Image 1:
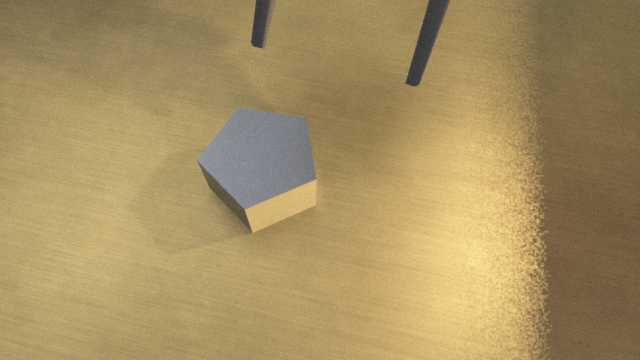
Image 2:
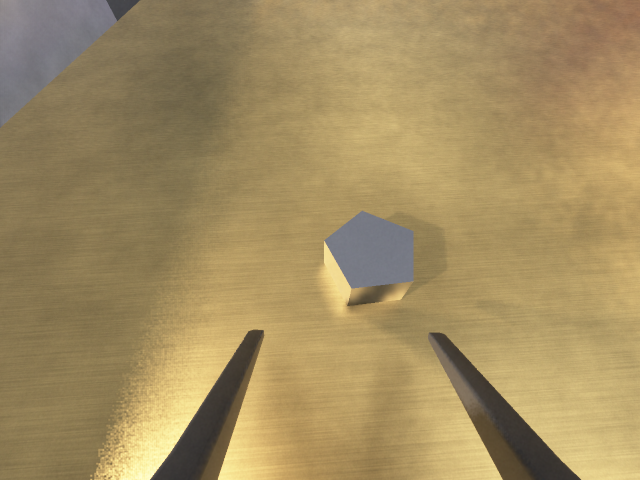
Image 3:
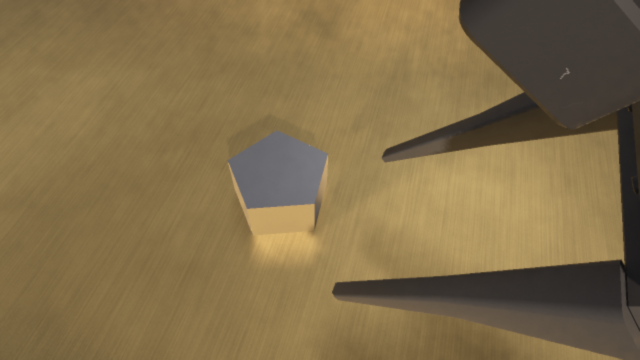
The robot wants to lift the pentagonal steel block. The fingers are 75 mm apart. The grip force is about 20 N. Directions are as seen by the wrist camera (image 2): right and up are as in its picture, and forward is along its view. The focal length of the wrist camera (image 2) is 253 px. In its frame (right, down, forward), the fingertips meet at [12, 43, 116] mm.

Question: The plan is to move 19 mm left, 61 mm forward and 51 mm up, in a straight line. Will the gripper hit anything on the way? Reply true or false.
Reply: true

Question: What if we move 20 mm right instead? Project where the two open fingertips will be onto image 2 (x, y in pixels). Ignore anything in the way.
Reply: [306, 333] and [471, 335]

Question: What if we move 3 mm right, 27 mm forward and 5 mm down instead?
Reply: [280, 325] and [413, 327]

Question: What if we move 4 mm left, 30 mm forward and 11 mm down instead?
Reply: [269, 332] and [398, 334]

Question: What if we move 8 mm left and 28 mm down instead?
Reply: [246, 393] and [409, 397]

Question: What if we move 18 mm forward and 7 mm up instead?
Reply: [271, 307] and [413, 309]

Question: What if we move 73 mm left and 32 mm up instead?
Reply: [106, 263] and [268, 265]
